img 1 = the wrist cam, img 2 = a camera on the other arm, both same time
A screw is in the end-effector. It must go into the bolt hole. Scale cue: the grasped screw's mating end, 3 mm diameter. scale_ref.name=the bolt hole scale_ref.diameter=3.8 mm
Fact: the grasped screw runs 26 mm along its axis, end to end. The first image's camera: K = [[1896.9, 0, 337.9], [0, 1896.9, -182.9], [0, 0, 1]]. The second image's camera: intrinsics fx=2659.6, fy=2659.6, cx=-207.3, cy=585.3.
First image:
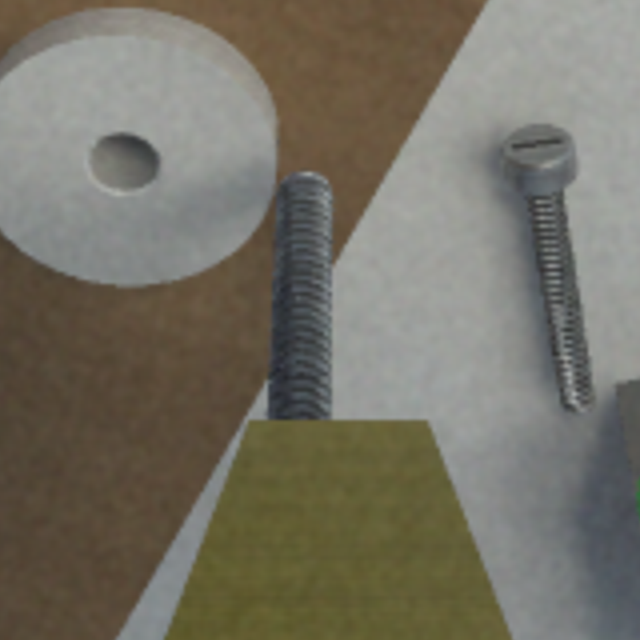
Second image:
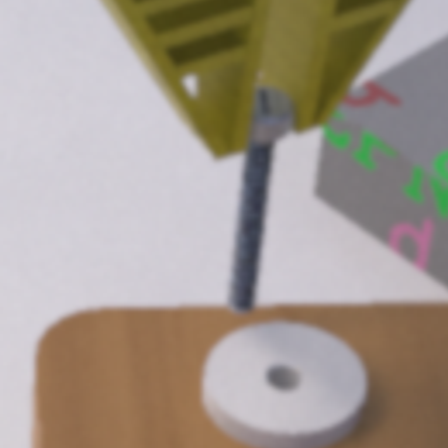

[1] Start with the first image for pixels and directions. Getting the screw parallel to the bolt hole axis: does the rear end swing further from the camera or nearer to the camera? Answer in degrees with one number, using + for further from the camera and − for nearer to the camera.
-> 0
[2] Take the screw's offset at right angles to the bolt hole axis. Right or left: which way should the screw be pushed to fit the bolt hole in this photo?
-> It should be pushed to the left.
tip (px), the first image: (304, 191)
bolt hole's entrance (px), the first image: (123, 165)
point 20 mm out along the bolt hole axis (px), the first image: (77, 442)
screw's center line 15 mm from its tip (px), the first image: (299, 396)
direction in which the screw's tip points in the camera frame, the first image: [0.00, -0.44, 0.90]
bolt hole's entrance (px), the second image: (285, 376)
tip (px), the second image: (241, 305)
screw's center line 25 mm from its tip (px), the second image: (263, 114)
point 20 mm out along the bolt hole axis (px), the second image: (305, 228)
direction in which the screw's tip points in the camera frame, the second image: [0.04, 0.66, 0.75]
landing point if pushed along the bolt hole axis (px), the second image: (239, 318)
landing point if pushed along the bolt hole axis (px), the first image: (305, 169)
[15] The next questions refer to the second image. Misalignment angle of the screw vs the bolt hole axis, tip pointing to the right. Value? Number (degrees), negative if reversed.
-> 0
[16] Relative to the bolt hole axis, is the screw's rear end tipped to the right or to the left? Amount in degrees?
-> 0°
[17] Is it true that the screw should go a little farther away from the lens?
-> No
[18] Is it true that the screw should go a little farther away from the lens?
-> No
